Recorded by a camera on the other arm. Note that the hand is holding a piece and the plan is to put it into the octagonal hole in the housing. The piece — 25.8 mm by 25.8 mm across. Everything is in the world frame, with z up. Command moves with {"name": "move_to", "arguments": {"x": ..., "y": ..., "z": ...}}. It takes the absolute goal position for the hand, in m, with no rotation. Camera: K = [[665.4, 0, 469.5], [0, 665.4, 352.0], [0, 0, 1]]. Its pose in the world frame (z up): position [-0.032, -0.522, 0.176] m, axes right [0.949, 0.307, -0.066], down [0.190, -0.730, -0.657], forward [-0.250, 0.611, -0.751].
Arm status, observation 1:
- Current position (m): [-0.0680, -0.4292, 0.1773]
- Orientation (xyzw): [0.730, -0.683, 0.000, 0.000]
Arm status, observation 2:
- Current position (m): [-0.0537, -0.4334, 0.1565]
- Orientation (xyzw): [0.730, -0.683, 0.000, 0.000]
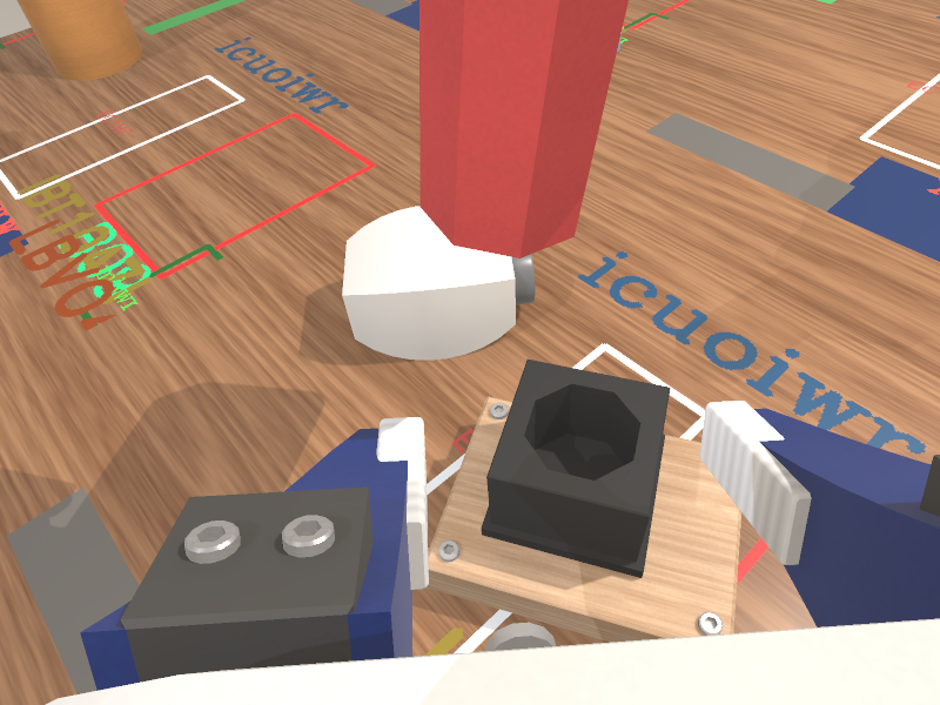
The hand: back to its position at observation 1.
{"name": "move_to", "arguments": {"x": -0.0680, "y": -0.4292, "z": 0.1773}}
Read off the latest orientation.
[0.730, -0.683, 0.000, 0.000]
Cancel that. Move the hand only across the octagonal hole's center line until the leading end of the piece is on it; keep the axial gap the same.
{"name": "move_to", "arguments": {"x": -0.0369, "y": -0.4298, "z": 0.1565}}
